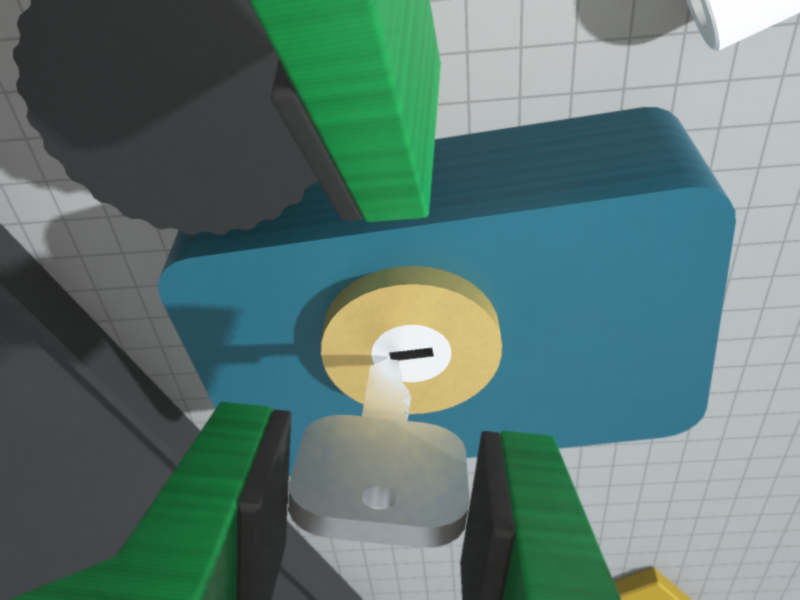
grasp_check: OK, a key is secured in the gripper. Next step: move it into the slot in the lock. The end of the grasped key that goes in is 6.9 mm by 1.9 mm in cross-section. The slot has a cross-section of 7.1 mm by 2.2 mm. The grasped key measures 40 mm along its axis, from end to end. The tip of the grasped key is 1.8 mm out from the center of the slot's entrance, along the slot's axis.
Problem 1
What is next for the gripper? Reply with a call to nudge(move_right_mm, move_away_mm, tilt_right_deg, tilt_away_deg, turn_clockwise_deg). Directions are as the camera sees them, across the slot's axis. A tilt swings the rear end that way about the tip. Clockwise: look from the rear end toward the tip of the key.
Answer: nudge(3.1, -0.6, 2, 18, -15)
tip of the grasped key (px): (392, 365)
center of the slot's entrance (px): (411, 354)
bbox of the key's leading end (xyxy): [385, 359, 399, 370]
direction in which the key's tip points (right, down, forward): [0.04, -0.39, 0.92]
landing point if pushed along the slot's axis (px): (392, 357)
